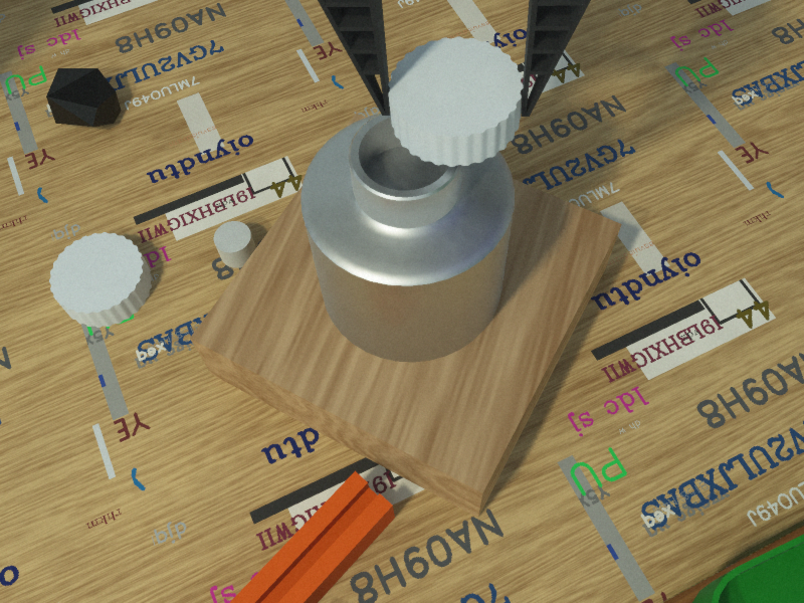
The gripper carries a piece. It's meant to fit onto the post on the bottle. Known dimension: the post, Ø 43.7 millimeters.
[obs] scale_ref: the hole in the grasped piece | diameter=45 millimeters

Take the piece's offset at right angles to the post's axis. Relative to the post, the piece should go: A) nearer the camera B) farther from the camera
A
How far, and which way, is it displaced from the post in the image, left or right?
19.2 mm right
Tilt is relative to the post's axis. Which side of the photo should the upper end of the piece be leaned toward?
The right.
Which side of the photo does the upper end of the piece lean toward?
The left.
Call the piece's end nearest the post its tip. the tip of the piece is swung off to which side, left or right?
right
